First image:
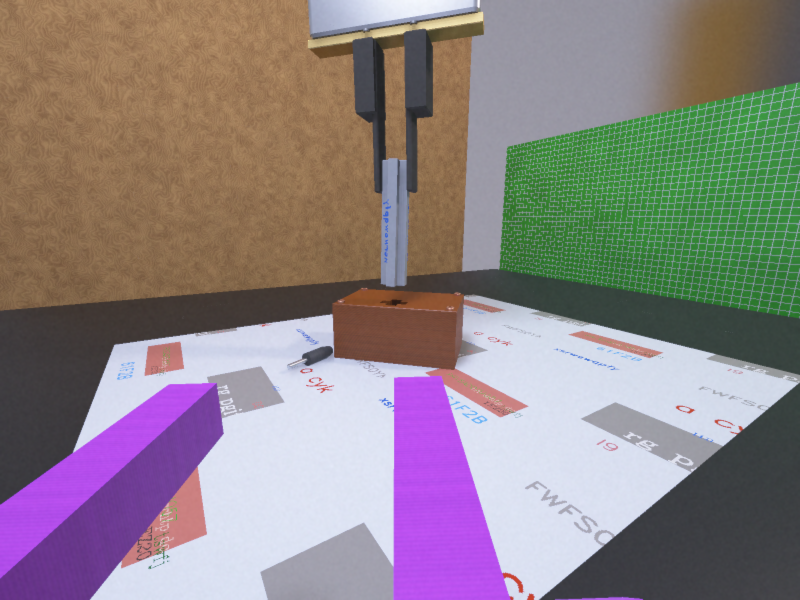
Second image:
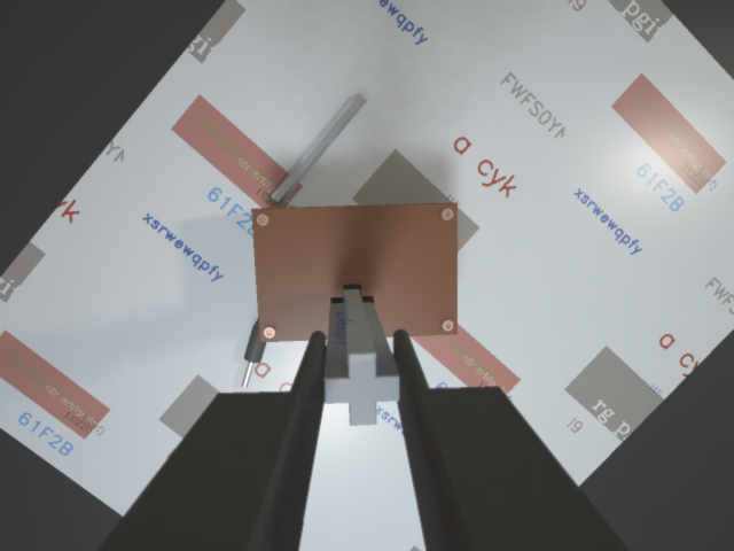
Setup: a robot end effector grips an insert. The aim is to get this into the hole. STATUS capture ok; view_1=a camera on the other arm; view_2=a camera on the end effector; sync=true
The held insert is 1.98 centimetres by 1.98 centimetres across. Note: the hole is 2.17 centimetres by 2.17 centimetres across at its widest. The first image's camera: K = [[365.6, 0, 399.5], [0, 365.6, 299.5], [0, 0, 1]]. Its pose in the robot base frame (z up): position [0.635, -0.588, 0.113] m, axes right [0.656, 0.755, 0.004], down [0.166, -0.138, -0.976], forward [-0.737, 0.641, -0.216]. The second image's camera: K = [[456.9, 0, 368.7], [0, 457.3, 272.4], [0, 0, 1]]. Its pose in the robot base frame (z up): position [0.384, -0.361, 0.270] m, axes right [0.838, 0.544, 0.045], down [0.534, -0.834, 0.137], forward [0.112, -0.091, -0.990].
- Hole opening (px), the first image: (393, 302)
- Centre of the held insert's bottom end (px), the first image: (393, 284)
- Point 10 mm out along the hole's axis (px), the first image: (393, 290)
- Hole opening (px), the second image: (352, 305)
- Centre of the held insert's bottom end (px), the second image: (351, 310)
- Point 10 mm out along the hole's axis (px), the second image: (352, 310)
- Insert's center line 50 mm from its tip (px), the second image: (355, 340)
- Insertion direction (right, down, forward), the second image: [-0.04, -0.14, 0.99]
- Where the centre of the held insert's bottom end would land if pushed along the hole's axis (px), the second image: (351, 303)
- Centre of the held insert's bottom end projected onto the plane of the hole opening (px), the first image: (393, 302)
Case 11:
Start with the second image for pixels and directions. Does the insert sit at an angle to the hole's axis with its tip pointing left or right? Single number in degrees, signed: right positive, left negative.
-1
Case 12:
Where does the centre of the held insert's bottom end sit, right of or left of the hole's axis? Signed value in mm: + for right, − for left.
-1
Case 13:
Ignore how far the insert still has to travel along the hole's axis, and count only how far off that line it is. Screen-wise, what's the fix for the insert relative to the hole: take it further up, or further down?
Take it further down on the screen.
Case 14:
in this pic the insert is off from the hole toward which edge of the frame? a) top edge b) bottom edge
a
